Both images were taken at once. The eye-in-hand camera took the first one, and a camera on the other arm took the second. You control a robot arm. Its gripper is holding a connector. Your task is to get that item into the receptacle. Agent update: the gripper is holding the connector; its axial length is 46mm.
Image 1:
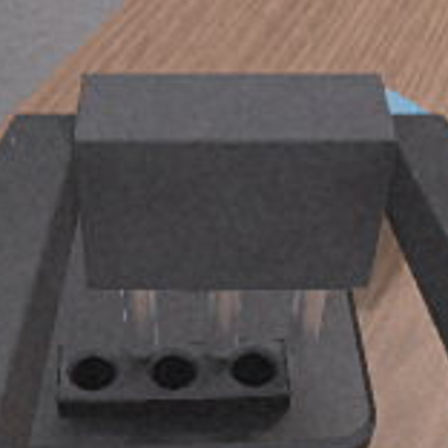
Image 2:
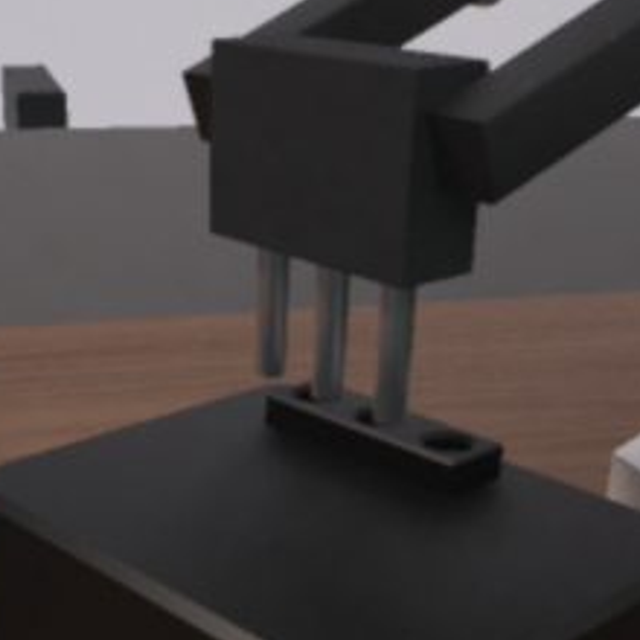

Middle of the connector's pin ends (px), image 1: [221, 345]
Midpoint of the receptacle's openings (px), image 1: [173, 368]
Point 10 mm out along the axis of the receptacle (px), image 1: [173, 328]
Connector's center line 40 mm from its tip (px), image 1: [232, 146]
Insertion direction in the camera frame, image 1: [0.01, 0.79, 0.61]
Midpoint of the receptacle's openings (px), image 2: [379, 416]
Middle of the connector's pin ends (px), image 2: [327, 395]
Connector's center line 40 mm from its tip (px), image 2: [341, 101]
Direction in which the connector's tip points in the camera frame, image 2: [-0.01, 0.91, 0.40]
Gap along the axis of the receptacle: 1.8 mm
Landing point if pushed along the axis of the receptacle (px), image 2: [327, 406]
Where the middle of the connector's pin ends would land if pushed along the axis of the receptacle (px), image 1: [221, 352]
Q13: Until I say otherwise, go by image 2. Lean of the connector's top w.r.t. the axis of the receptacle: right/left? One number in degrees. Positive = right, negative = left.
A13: 0
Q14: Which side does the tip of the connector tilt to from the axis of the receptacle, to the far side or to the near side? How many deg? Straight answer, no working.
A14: 0 deg
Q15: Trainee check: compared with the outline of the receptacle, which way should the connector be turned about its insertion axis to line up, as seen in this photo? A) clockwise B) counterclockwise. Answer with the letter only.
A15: B
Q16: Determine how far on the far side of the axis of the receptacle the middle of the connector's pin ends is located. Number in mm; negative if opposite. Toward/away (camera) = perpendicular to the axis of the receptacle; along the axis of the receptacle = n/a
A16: 2.8
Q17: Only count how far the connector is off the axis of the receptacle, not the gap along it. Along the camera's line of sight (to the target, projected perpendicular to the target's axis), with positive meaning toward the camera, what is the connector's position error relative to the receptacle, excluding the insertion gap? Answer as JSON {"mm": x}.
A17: {"mm": -2.8}
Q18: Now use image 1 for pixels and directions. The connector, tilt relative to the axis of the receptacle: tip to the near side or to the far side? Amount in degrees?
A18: 0 deg
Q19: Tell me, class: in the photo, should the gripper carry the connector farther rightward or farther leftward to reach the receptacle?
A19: It should carry it farther leftward.
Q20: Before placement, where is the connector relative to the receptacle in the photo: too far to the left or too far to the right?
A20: It's too far to the right.
